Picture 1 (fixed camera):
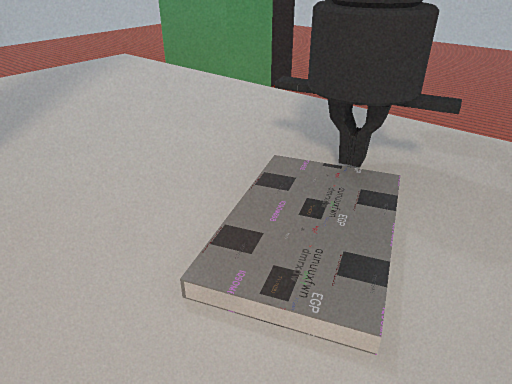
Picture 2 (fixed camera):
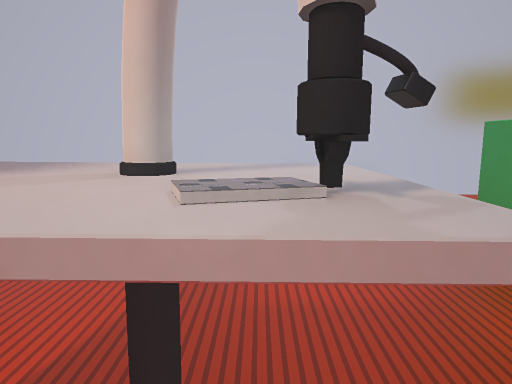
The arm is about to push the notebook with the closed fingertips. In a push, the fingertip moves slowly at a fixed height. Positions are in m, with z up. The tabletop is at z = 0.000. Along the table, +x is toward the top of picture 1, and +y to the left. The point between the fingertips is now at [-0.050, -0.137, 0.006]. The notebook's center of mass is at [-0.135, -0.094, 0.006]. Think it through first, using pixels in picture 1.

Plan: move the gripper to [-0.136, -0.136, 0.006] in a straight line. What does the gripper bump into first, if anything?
Path of the gripper's tip: [352, 160] to [382, 226]
Height above the table: 0.006 m to 0.006 m
After 0.016 m, a finger hits the notebook at [366, 170].
Answer: The notebook
